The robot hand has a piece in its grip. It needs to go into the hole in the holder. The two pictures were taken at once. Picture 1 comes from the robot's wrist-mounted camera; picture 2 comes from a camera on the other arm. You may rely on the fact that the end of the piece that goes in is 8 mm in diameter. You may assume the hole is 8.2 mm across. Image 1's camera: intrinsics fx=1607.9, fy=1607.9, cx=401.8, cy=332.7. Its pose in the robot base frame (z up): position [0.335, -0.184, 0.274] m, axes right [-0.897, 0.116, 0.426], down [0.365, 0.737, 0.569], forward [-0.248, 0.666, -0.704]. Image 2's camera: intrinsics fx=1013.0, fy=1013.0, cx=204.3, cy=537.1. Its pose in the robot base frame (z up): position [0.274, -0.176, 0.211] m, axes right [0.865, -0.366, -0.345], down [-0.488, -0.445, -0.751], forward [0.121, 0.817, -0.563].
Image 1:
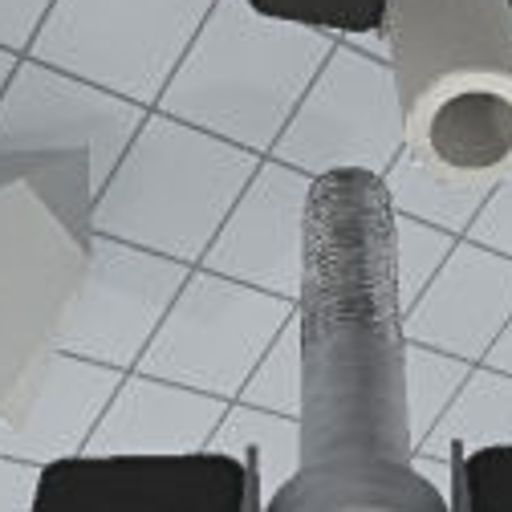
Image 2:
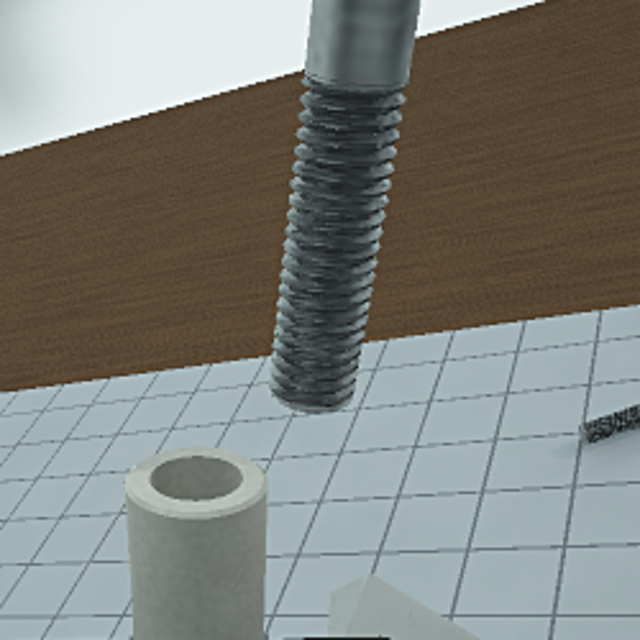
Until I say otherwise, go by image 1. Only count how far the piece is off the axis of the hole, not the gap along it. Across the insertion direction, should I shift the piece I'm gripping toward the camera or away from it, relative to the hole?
I should shift it toward the camera.

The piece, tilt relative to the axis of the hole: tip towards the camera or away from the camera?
away

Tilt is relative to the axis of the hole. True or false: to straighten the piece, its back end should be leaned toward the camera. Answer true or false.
false

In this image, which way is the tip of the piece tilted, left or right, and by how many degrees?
Right, 2 degrees

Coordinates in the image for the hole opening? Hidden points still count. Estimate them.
[474, 130]

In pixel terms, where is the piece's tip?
[348, 203]

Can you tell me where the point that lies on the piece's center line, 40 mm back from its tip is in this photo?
[355, 481]

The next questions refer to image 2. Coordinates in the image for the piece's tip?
[310, 393]

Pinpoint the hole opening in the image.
[196, 477]

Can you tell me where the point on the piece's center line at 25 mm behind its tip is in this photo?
[351, 102]

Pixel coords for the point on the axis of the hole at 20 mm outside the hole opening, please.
[192, 250]

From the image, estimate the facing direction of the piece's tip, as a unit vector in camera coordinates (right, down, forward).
[-0.06, 0.80, 0.60]

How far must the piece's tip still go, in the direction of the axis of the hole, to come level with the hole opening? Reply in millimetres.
5 mm

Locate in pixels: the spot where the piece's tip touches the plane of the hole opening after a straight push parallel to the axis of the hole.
[308, 442]

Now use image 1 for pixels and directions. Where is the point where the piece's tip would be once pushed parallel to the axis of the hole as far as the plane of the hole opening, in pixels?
[345, 173]
